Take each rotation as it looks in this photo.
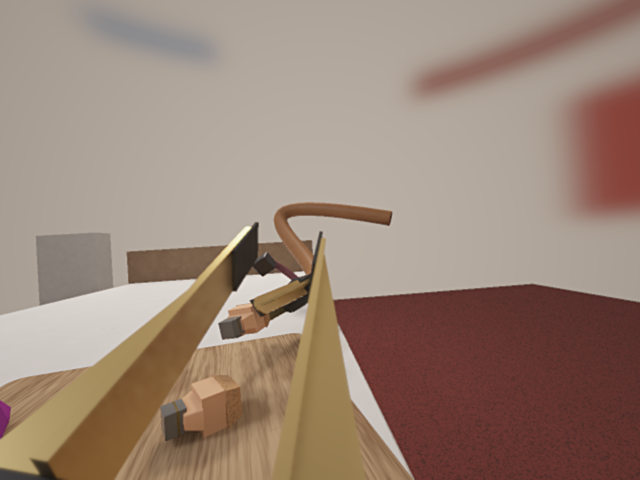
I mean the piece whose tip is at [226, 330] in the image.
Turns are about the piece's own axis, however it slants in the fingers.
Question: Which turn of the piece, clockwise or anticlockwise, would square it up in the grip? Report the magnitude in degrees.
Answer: Anticlockwise, 28°
